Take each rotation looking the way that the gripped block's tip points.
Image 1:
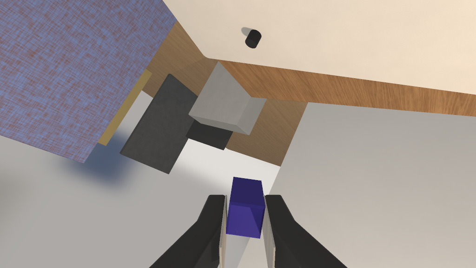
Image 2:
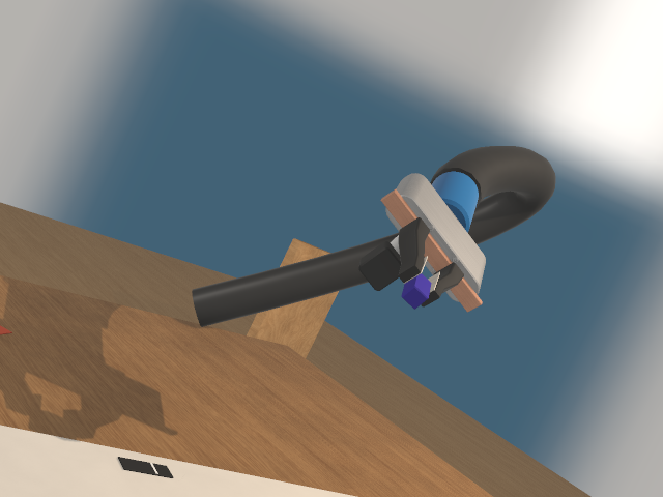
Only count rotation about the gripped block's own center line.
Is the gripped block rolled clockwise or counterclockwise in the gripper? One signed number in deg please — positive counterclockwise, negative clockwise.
-8

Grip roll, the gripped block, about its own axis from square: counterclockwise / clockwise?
Clockwise
